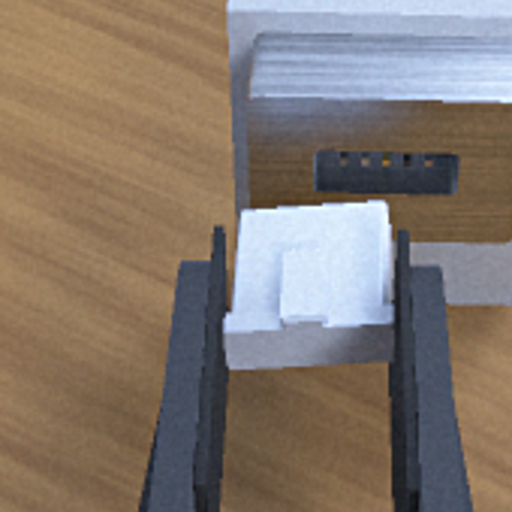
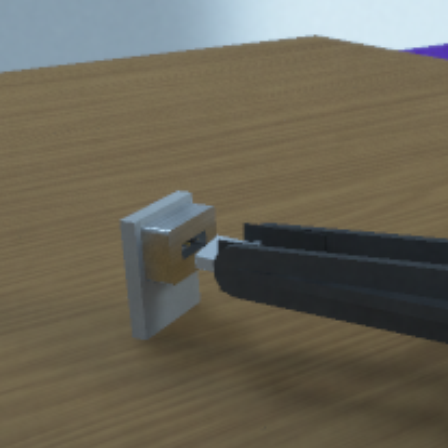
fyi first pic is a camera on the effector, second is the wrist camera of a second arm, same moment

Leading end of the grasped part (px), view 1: (316, 221)
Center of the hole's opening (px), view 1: (385, 173)
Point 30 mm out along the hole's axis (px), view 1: (386, 420)
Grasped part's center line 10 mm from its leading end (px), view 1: (311, 307)
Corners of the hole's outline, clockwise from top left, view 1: (313, 150), (460, 153), (456, 195), (312, 192)
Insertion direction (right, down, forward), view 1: [0.03, -0.74, 0.67]
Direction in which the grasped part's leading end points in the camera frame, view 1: [0.04, -0.78, 0.62]
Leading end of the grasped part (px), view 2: (206, 251)
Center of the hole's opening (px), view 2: (194, 244)
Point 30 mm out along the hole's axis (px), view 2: (283, 257)
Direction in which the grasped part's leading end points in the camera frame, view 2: [-0.92, -0.19, 0.34]
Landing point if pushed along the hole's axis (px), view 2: (182, 247)
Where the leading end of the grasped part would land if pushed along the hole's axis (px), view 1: (318, 160)
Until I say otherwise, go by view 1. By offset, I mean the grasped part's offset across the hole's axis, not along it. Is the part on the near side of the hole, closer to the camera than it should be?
Yes
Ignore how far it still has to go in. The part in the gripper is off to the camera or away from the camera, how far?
To the camera, 1.4 mm.
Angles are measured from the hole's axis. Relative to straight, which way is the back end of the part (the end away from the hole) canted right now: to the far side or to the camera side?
Far side
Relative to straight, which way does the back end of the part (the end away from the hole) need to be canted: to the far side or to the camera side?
Camera side
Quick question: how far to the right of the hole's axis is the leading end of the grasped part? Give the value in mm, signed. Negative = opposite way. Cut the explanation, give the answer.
-6.3
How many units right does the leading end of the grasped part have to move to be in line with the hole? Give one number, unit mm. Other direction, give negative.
+6.3
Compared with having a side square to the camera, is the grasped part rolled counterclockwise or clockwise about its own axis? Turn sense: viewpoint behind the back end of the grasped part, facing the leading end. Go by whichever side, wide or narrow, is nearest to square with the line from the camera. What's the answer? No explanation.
Counterclockwise
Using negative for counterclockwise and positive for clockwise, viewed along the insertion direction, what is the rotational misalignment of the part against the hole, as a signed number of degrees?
-8°
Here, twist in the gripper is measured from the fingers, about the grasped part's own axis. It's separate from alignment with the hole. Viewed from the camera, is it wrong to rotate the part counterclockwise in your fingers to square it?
Yes
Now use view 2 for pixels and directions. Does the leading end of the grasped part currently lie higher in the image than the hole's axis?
No
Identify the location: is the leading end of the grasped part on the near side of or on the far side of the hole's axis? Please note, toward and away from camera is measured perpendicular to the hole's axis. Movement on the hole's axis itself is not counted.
Near side
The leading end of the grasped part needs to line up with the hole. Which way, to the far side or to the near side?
Far side
